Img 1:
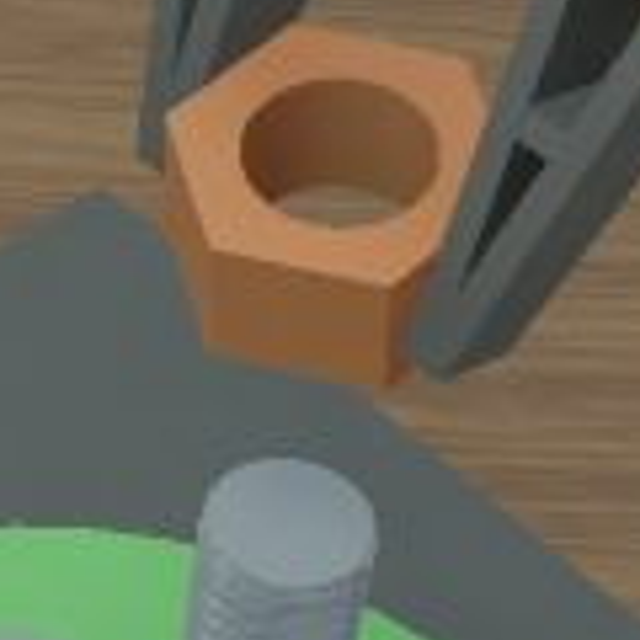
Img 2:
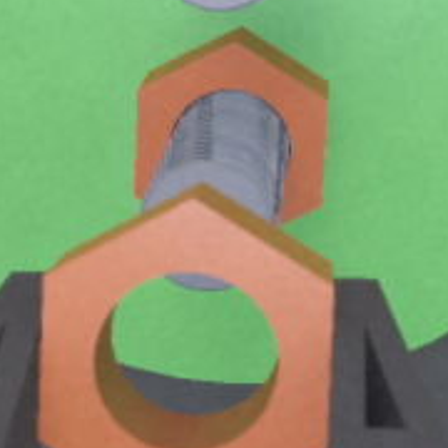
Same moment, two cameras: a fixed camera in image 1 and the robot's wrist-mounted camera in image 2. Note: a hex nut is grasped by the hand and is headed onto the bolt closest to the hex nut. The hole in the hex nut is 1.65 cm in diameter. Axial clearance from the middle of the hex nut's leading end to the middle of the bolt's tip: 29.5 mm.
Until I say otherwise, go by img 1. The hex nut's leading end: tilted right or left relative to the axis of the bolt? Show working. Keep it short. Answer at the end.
Leading end at x=335, y=260
10 mm back along its center line: x=338, y=181
If it were straight, that would be at x=351, y=174
The difference has a component of 11.2 px left
At about 12.22 px/mm, that's 11.2 / 12.22 = 0.9 mm
Its tail end leans asin(0.9 / 10) = 5° that way, so its leading end points right
Answer: Right
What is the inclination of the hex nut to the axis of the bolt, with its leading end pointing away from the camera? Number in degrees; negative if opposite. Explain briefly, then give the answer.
If it were straight, the hex nut would be seen about 46° from end-on
It's seen about 41° from end-on
Its tail end leans 46 - 41 = 5° closer to the camera, so its leading end points farther from the camera
Answer: +5
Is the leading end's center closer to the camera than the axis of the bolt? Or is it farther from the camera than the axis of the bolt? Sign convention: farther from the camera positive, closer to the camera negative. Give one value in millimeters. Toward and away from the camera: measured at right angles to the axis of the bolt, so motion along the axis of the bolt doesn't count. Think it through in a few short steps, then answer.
Img 1: leading end at x=335, y=260, bolt at x=290, y=519
Img 2: leading end at x=197, y=332, bolt at x=206, y=228
Let g be the gap along the axis, d the offset away from img 1's camera, and s the offset to the right in img 1
s ≈ -0.1 mm
In img 1 it looks 21.9 mm out along the axis: 0.68 g + 0.73 d = 21.9
In img 2 it looks 2.0 mm across the axis (right is positive): 0.78 d - 0.63 s = 2.0
Solving: g = 29.5 mm, d = 2.5 mm
Answer: +2.5
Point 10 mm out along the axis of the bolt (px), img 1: x=304, y=441
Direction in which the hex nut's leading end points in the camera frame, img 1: [0.02, 0.66, 0.75]
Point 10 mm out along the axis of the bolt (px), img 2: x=199, y=254
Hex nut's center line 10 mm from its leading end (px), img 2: x=189, y=354
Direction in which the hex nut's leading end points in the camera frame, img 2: [-0.05, -0.07, 1.00]
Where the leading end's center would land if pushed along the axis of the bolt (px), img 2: x=219, y=244
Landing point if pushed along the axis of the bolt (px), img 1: x=292, y=499
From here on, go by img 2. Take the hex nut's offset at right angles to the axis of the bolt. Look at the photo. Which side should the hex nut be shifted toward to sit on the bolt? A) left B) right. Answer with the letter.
A
